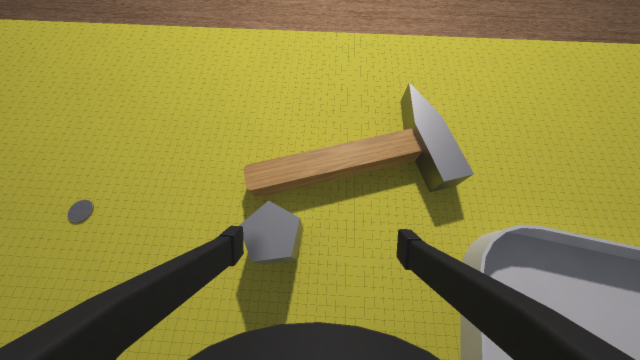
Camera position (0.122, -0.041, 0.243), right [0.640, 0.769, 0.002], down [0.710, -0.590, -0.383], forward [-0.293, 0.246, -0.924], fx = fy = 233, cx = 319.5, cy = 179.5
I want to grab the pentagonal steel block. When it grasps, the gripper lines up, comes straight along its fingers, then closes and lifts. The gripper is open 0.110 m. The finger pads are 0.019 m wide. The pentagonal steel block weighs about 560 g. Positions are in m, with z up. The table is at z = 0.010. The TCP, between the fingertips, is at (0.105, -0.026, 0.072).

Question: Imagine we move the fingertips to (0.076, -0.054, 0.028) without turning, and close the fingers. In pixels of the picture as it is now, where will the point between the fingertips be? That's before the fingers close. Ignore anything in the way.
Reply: (275, 243)

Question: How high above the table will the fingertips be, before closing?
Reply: 0.018 m

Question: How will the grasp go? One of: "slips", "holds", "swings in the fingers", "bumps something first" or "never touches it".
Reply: holds

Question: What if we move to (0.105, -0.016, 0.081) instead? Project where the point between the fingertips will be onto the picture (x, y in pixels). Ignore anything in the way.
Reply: (331, 230)

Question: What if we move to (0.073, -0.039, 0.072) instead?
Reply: (280, 219)

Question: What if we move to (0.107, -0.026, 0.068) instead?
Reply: (322, 245)

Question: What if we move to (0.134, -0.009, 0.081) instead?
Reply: (368, 257)

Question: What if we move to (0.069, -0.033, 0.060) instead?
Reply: (284, 214)

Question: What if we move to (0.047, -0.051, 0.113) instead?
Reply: (227, 184)

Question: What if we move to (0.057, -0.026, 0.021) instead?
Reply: (288, 210)

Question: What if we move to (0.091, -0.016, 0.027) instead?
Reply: (319, 229)
